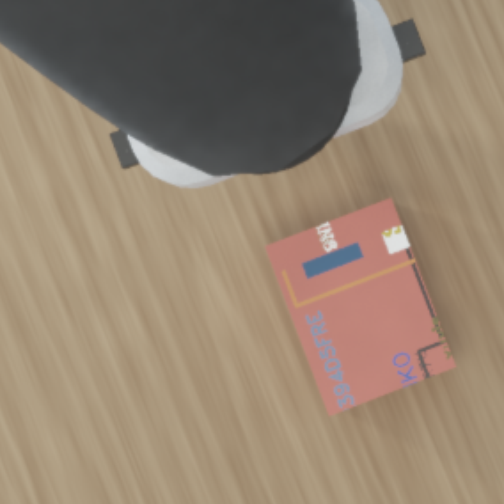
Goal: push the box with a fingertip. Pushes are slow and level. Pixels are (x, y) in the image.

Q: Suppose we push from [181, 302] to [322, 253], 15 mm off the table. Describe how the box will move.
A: It slides, and turns clockwise by about 25° (seen from above).

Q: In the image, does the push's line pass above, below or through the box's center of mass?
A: Above it

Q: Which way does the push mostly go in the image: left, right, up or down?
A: right
